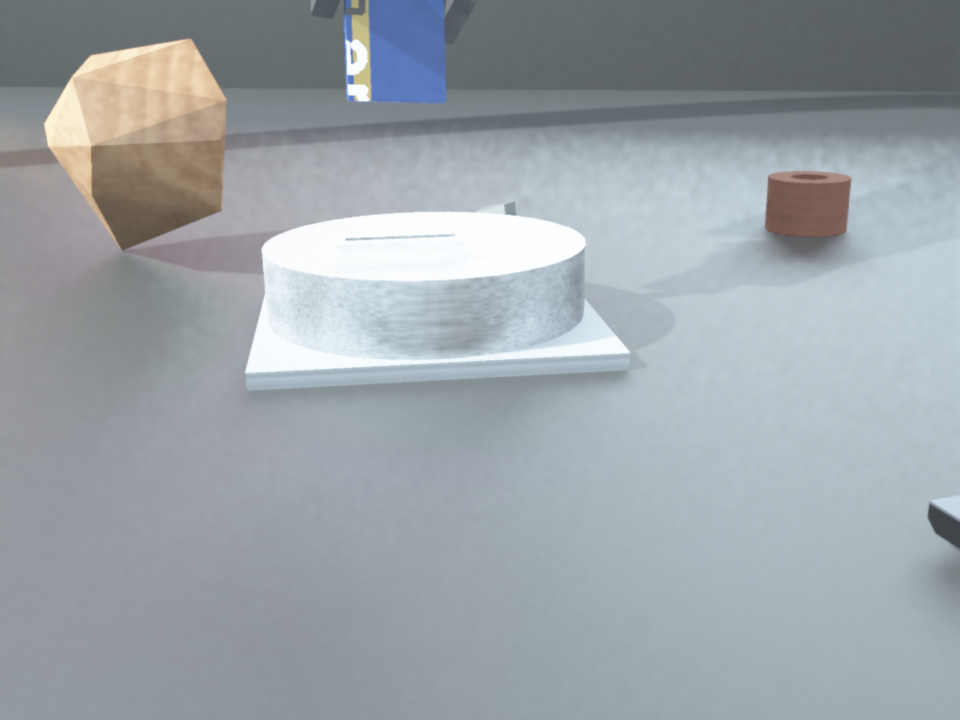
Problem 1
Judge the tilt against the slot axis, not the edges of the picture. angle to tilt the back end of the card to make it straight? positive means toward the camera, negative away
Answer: +13°

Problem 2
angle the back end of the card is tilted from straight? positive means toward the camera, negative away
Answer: -13°

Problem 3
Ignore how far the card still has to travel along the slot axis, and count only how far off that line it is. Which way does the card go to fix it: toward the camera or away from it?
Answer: Toward the camera, 20.6 mm.

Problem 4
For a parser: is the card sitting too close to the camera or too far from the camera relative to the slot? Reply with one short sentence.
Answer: It is too far from the camera.
